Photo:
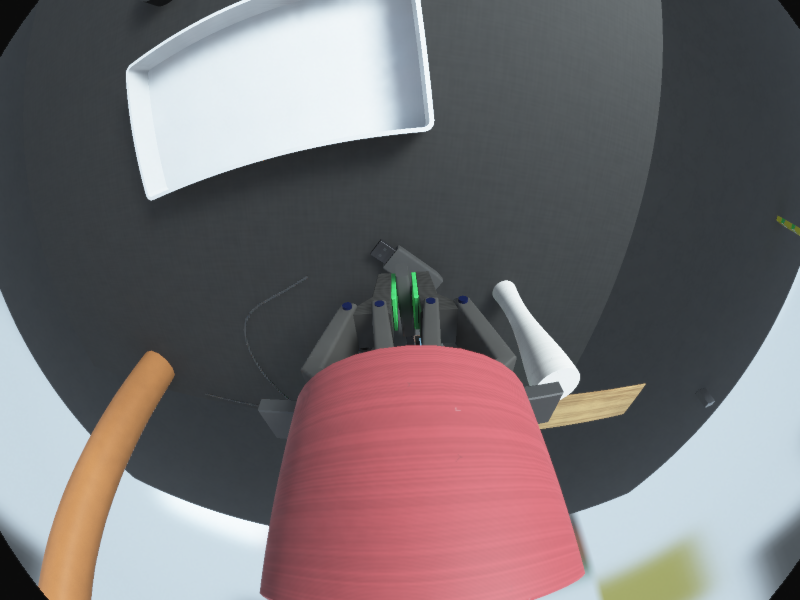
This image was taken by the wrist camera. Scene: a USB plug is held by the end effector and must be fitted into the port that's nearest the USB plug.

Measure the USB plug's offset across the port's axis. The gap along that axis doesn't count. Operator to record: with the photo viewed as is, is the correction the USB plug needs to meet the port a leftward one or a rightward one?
Rightward
